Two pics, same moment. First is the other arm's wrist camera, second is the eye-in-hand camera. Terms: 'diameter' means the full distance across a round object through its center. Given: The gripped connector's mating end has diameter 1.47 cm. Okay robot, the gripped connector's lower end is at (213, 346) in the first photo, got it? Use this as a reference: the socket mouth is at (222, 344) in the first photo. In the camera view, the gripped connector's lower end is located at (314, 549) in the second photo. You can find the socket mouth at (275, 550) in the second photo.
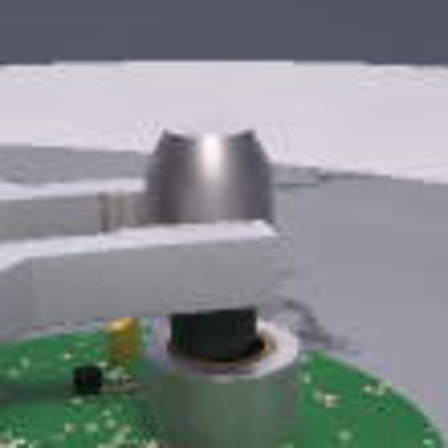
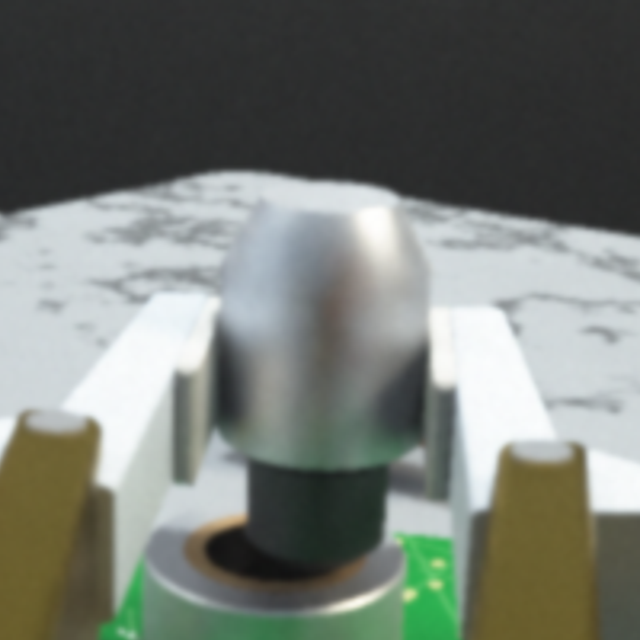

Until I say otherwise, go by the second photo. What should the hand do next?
Move the gripped connector 4.2 mm left and 2.5 mm to the far side. Then push it straight in.
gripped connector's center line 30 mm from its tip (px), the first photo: (209, 179)
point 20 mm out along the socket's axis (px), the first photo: (220, 237)
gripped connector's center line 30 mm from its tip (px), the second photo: (326, 281)
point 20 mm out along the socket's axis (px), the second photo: (281, 379)
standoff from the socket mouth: 1.6 mm
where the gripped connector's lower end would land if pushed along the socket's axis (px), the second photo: (313, 562)
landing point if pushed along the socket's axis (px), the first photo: (213, 355)
